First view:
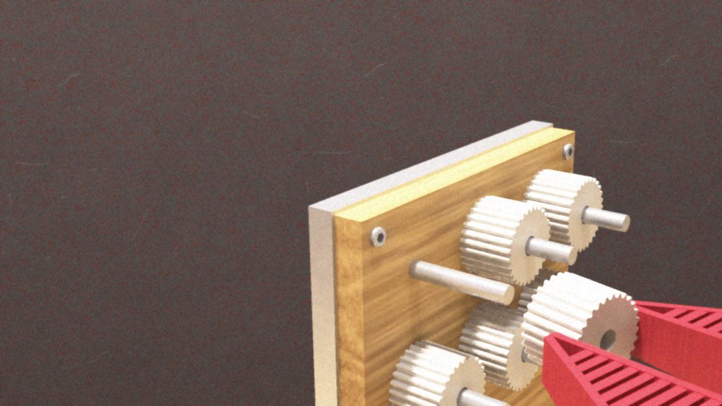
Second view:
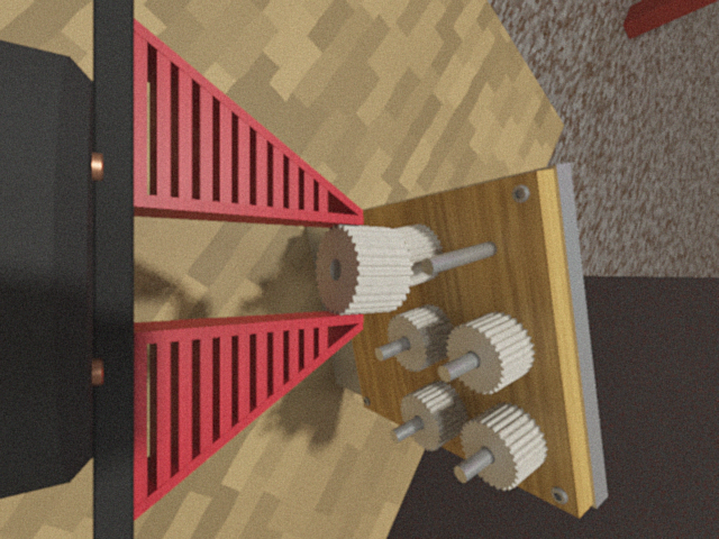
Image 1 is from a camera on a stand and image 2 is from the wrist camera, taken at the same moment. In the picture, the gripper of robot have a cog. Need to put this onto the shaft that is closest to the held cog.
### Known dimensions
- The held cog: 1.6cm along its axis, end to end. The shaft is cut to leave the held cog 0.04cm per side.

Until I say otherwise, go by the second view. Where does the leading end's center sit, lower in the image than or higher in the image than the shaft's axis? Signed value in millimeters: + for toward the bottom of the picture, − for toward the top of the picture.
-2.4
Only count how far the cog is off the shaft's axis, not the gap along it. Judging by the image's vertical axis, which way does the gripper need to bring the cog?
Down
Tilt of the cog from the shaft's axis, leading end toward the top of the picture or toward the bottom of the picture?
Down
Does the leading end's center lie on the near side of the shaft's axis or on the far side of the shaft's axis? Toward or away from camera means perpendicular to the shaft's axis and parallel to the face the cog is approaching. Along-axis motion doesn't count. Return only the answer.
Far side
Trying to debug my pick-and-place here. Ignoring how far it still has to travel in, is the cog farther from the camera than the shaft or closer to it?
Farther
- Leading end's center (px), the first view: [554, 318]
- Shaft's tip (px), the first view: [509, 295]
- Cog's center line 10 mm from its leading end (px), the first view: [587, 332]
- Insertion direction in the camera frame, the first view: [-0.78, -0.18, 0.60]
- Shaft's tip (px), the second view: [427, 266]
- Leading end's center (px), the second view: [385, 269]
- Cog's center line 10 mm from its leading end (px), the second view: [355, 269]
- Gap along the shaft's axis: 13.8 mm
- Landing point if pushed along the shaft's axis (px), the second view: [422, 259]
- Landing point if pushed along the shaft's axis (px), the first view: [504, 304]
